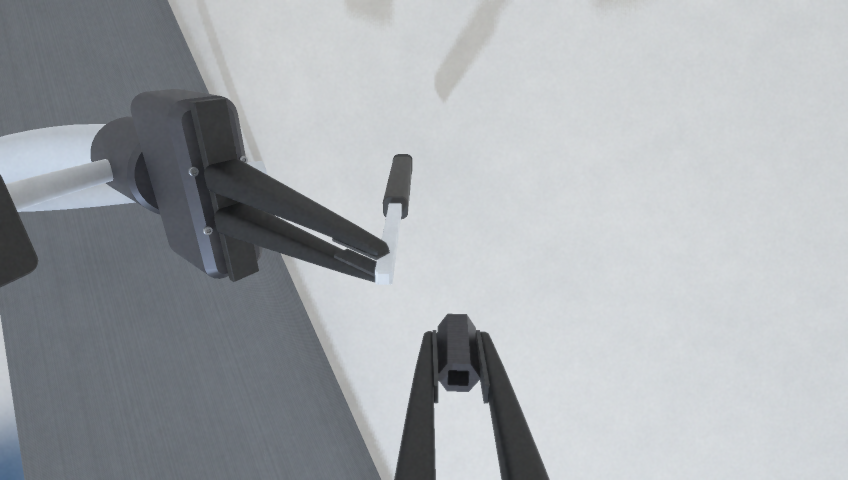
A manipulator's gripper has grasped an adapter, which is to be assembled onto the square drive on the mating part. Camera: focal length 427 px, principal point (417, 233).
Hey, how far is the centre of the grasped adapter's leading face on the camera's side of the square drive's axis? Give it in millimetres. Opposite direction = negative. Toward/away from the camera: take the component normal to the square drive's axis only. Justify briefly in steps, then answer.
Leading end at (456, 326), square drive at (383, 278)
Gap along the axis ≈ 7.2 mm
Pushed straight on, it lands at (455, 314)
Its miss has a component of 34.5 px farther from the camera
Scale that way ≈ 2.22 px/mm
Offset = 34.5 / 2.22 = 15.5 mm
=> -15.5
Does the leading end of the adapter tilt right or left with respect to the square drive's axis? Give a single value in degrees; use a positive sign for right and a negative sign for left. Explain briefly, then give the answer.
Leading end at (456, 326)
20 mm back along its center line: (457, 366)
If it were straight, that would be at (460, 365)
The difference has a component of 2.5 px left
At about 3.06 px/mm, that's 2.5 / 3.06 = 0.8 mm
Its back end leans asin(0.8 / 20) = 2° that way, so its leading end points right
=> 2
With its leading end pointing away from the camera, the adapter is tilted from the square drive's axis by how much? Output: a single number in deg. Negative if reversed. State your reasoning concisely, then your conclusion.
Leading end at (456, 326)
20 mm back along its center line: (457, 366)
If it were straight, that would be at (460, 365)
The difference has a component of 1.9 px farther from the camera
At about 2.35 px/mm, that's 1.9 / 2.35 = 0.8 mm
Its back end leans asin(0.8 / 20) = 2° that way, so its leading end points closer to the camera
=> -2
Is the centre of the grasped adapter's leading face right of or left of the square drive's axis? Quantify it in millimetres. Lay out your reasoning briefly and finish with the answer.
Leading end at (456, 326), square drive at (383, 278)
Gap along the axis ≈ 7.2 mm
Pushed straight on, it lands at (455, 314)
Its miss has a component of 72.4 px right
Scale that way ≈ 2.65 px/mm
Offset = 72.4 / 2.65 = 27.3 mm
=> Right, 27.3 mm
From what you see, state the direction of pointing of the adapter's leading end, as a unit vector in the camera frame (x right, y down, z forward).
[0.06, -0.47, 0.88]
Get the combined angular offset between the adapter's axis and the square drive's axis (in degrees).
3°
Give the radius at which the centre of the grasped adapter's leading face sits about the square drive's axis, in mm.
31.4 mm
